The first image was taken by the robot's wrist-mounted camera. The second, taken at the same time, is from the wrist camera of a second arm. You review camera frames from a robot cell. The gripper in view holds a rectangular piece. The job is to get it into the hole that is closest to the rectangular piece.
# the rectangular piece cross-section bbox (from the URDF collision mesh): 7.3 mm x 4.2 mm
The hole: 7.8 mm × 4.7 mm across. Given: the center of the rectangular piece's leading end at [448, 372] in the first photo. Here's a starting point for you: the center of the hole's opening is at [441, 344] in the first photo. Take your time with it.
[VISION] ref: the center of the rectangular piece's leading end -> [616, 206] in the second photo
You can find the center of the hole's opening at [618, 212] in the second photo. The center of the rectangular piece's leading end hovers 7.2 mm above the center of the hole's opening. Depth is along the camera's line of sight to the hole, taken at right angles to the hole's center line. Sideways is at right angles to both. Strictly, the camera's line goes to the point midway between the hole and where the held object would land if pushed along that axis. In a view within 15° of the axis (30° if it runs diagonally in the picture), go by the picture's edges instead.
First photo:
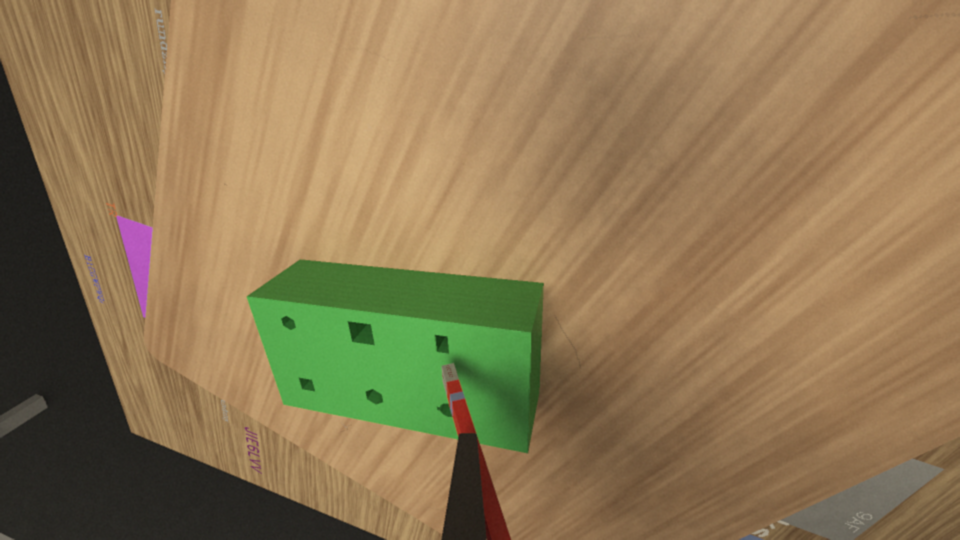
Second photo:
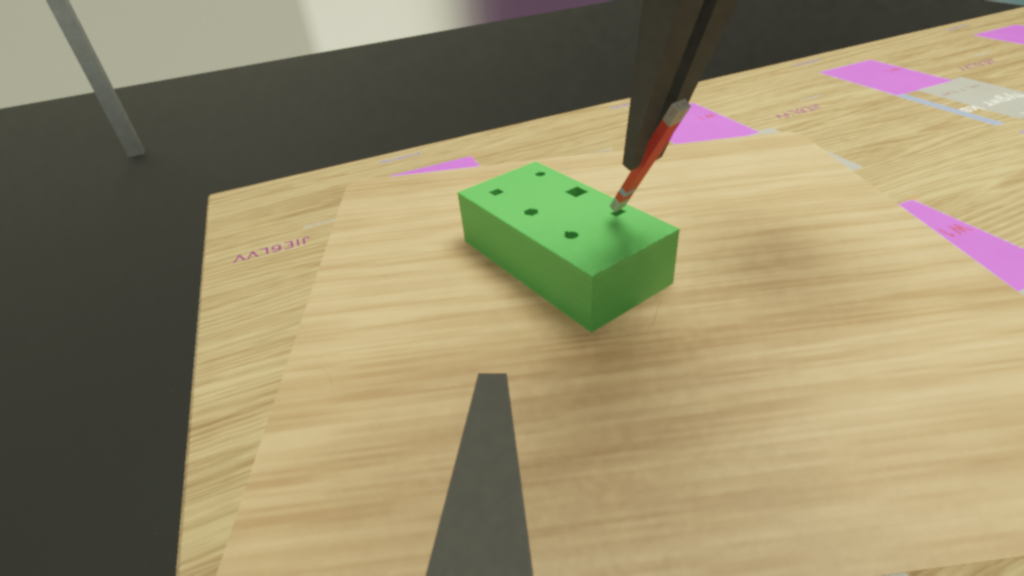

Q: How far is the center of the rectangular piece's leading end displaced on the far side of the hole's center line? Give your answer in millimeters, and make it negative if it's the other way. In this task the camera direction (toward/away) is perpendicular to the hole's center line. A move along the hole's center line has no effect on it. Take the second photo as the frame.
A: -7.1

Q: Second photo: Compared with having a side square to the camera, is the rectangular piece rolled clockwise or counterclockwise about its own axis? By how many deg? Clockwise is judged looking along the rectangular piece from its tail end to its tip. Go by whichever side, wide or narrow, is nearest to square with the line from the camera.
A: Hard to tell from this view: probably between 44 degrees clockwise and 12 degrees clockwise. A closer look or another angle would help.
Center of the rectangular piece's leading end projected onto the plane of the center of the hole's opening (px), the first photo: [454, 358]
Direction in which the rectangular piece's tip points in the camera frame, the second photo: [-0.19, 0.44, 0.88]
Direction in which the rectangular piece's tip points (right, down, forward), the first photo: [-0.28, -0.47, 0.84]
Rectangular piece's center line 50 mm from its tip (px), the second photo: [659, 140]

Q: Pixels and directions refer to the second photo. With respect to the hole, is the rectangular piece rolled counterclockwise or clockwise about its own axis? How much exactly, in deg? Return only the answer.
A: Clockwise, 2 degrees
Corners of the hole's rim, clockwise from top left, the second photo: [609, 213], [620, 208], [626, 211], [616, 216]
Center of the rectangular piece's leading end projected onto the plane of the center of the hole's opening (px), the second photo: [616, 219]

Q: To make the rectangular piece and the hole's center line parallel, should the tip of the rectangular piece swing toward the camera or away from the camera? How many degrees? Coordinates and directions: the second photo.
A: Toward, 24 degrees

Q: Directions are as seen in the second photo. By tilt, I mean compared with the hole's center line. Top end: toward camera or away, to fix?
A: away
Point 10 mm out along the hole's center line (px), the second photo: [618, 195]

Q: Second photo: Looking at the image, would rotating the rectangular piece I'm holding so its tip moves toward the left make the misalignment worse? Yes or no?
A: Yes

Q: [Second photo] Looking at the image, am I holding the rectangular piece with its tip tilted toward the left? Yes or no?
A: Yes
